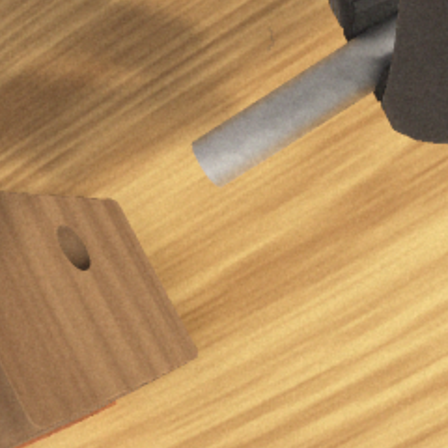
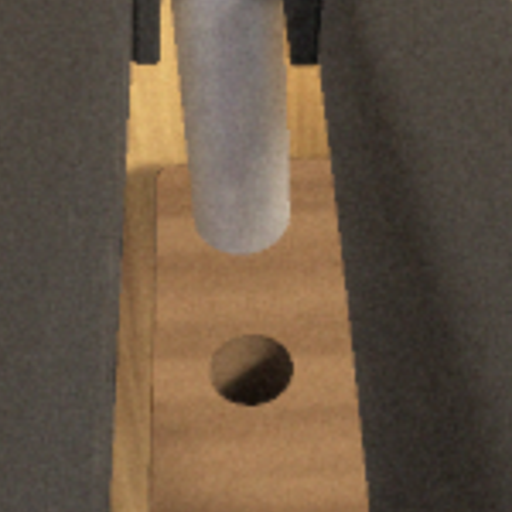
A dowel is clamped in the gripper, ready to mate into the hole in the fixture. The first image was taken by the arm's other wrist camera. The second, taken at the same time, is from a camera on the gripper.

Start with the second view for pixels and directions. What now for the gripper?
It's lined up and straight, so slide it straight in.
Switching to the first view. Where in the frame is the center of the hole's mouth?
(73,247)
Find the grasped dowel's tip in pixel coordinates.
(207,164)
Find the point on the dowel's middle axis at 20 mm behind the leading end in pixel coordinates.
(293,109)
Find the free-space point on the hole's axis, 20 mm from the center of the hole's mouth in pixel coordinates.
(150,200)
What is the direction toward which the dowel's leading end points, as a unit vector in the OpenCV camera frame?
[-0.84, 0.54, 0.12]
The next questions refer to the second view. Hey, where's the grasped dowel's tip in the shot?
(241,215)
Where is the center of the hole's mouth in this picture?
(251,369)
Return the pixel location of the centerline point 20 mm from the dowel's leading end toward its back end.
(233,97)
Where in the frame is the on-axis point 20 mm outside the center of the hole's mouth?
(245,284)
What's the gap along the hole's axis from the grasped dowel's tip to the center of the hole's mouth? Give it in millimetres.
34.0 mm
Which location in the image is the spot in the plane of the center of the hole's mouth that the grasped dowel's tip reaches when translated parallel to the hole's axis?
(251,369)
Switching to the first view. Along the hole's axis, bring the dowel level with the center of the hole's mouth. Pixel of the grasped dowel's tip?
(73,247)
